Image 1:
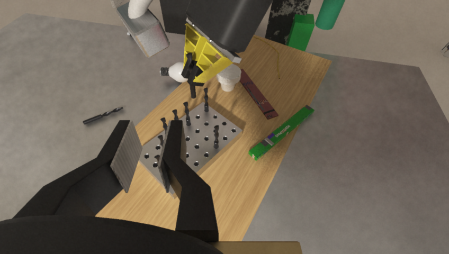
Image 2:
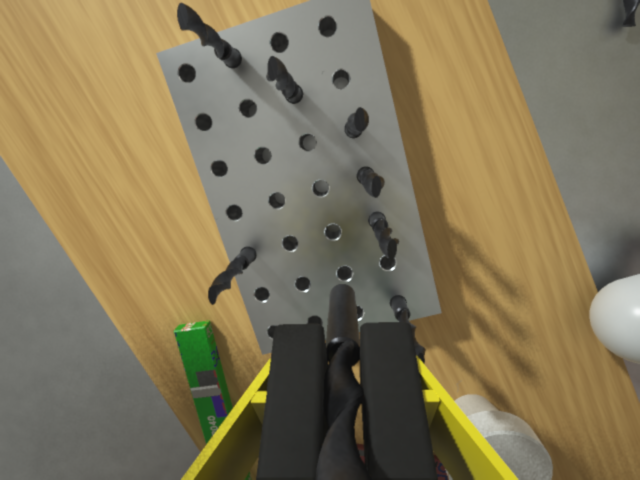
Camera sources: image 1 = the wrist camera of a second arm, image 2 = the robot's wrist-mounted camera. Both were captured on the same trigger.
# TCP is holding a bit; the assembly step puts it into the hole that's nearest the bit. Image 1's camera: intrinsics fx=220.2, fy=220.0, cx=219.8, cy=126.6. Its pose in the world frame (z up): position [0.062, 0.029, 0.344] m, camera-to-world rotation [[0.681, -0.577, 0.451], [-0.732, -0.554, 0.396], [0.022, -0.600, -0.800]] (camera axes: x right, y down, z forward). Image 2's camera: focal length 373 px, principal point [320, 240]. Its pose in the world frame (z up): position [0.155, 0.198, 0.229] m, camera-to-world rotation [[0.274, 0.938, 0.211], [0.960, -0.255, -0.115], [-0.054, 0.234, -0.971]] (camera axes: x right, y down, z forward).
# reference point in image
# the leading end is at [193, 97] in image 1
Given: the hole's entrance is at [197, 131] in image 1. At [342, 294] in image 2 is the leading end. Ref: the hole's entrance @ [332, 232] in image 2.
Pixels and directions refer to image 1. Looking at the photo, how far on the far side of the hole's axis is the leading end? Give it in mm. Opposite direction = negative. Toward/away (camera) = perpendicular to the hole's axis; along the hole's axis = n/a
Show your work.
Image 1: leading end at [193, 97], hole at [197, 131]
Image 2: leading end at [342, 294], hole at [332, 232]
Let g be the gap along the axis, d the offset away from image 1's camera, and s the offset to the right in image 1
s ≈ -0.2 mm
In image 1 it looks 44.5 mm out along the axis: 0.59 g + 0.81 d = 44.5
In image 2 it looks 4.0 mm across the axis (right is positive): 0.95 d - 0.31 s = 4.0
Solving: g = 69.7 mm, d = 4.1 mm
Final answer: 4.1

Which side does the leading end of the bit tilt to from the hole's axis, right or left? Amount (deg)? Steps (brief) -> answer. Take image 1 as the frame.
Leading end at [193, 97]
50 mm back along its center line: [190, 65]
If it were straight, that would be at [190, 65]
The difference has a component of 0.0 px right
At about 0.9 px/mm, that's 0.0 / 0.9 = 0.0 mm
Its tail end leans asin(0.0 / 50) = 0° that way
Final answer: 0°

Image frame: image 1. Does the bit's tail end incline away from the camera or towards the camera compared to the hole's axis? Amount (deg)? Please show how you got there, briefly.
If it were straight, the bit would be seen about 45° from end-on
It's seen about 45° from end-on
Its tail end leans 45 - 45 = 0°
Final answer: 0°
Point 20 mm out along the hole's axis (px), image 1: [196, 123]
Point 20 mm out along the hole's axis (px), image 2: [331, 243]
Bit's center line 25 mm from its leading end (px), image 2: [342, 343]
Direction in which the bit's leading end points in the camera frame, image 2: [0.05, -0.23, 0.97]
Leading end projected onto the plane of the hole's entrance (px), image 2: [341, 235]
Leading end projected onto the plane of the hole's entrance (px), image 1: [197, 129]

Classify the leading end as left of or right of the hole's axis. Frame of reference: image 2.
Right
